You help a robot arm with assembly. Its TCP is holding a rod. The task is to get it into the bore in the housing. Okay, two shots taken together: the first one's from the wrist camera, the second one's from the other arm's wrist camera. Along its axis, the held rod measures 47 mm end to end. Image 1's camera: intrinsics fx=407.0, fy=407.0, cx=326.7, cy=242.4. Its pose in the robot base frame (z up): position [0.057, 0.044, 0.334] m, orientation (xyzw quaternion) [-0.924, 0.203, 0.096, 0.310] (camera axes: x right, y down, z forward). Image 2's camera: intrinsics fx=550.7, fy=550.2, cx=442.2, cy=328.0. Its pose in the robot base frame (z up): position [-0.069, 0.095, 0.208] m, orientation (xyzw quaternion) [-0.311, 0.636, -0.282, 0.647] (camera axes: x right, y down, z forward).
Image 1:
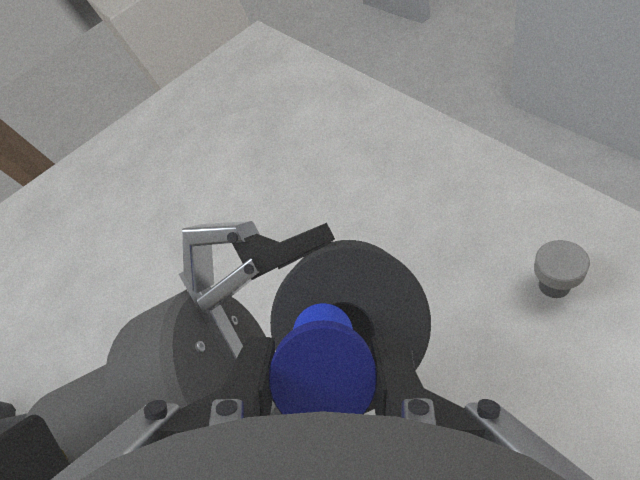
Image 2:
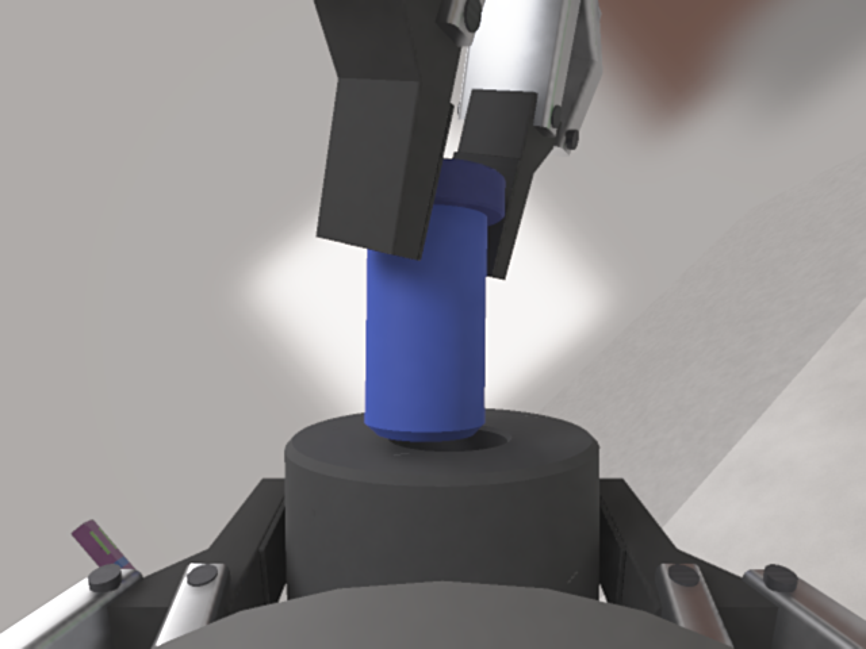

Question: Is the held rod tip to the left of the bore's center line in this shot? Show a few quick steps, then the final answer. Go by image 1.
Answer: Leading end at [322, 331], bore at [343, 333]
Gap along the axis ≈ 2.2 mm
Pushed straight in, it lands at [323, 330]
Its miss has a component of 20.1 px left
Scale that way ≈ 2.61 px/mm
Offset = 20.1 / 2.61 = 7.7 mm
Answer: yes
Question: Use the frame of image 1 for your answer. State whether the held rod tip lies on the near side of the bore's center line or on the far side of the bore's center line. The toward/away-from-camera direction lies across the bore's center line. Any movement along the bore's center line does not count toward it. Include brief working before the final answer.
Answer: Image 1: leading end at [322, 331], bore at [343, 333]
Image 2: leading end at [424, 431], bore at [449, 436]
Let g be the gap along the axis, d the offset away from image 1's camera, and s the offset to the right in image 1
s ≈ -7.7 mm
In image 1 it looks -0.9 mm out along the axis: 0.27 g + 0.96 d + 0.09 s = -0.9
In image 2 it looks 0.8 mm out along the axis: 0.98 g - 0.11 d + 0.19 s = 0.8
Solving: g = 2.2 mm, d = -0.8 mm
Answer: near side
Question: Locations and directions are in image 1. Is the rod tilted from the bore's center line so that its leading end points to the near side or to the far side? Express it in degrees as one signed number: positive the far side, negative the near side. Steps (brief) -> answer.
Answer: Leading end at [322, 331]
30 mm back along its center line: [322, 358]
If it were straight, that would be at [319, 358]
The difference has a component of 0.4 px to the near side
At about 3.22 px/mm, that's 0.4 / 3.22 = 0.1 mm
Its rear end leans asin(0.1 / 30) = 0° that way
Answer: 0
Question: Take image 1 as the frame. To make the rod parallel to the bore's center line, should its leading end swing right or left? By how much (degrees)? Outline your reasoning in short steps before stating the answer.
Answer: Leading end at [322, 331]
30 mm back along its center line: [322, 358]
If it were straight, that would be at [319, 358]
The difference has a component of 3.9 px right
At about 3.28 px/mm, that's 3.9 / 3.28 = 1.2 mm
Its rear end leans asin(1.2 / 30) = 2° that way, so its leading end points left
Answer: right, 2°
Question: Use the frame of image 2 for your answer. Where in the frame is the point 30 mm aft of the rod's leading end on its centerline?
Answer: [426, 271]
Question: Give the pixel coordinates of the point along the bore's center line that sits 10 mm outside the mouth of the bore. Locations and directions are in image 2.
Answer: [449, 385]
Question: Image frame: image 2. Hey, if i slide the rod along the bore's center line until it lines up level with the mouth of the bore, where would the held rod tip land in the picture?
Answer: [425, 443]
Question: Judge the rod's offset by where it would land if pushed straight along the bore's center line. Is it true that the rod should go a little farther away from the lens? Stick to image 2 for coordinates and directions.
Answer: Yes
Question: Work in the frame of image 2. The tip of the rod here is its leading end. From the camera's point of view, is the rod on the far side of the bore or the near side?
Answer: The near side
